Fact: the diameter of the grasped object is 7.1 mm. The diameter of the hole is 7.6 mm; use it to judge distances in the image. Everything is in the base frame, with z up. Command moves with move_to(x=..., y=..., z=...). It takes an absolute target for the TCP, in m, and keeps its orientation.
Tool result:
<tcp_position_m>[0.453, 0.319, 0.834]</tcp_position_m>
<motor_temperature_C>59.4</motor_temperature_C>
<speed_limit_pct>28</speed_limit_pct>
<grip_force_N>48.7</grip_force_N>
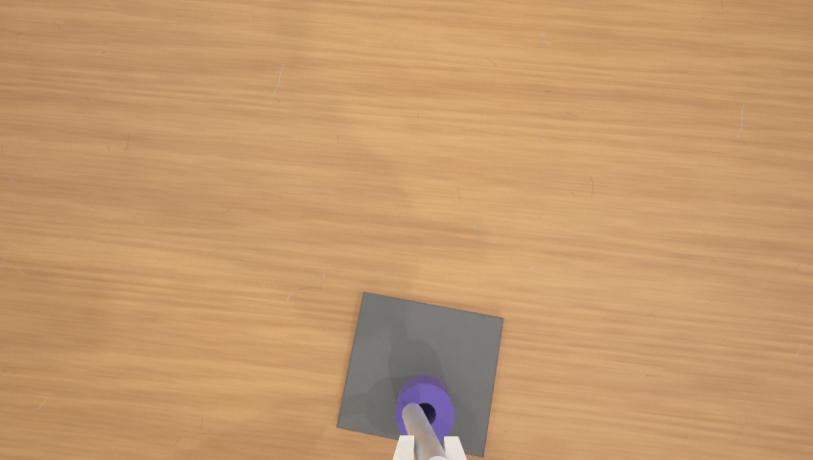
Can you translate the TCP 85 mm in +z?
move_to(x=0.453, y=0.319, z=0.919)
